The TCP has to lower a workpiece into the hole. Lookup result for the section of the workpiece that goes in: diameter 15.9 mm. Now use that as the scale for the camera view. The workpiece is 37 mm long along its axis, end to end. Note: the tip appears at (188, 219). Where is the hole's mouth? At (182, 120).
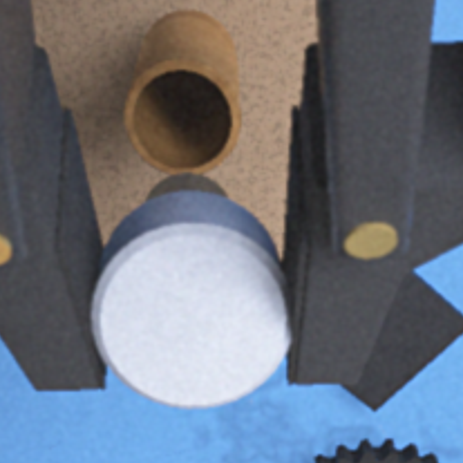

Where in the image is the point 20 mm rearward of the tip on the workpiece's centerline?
(190, 268)

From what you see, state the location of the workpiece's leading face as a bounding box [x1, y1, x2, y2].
[141, 172, 234, 263]

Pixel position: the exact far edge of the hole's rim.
(179, 169)

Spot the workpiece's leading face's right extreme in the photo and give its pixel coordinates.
(234, 223)

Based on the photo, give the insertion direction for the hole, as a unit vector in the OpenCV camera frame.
[-0.04, -0.57, 0.82]

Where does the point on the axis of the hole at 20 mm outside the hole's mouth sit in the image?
(178, 162)

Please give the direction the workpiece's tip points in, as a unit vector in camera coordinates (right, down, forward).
[-0.09, -0.50, 0.86]

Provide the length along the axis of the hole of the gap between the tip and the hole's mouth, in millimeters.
27.0

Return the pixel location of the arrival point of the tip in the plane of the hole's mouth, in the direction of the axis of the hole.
(192, 156)

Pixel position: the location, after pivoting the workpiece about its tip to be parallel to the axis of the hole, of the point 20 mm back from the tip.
(183, 280)

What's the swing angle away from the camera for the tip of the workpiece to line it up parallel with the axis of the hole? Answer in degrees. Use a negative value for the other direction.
-5

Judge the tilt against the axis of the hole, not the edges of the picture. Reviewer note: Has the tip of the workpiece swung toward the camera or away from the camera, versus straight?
The tip has swung 5° away from the camera.

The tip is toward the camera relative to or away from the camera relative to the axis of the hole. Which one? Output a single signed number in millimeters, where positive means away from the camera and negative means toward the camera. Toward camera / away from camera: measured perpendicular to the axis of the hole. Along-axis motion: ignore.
5.7

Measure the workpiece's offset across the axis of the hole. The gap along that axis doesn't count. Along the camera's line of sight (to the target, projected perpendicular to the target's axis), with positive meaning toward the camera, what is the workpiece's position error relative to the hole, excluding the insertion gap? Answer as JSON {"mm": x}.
{"mm": -5.7}

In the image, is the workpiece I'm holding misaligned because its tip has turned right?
No

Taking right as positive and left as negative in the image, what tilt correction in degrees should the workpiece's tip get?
2°

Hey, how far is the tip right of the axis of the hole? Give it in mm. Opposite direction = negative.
2.0
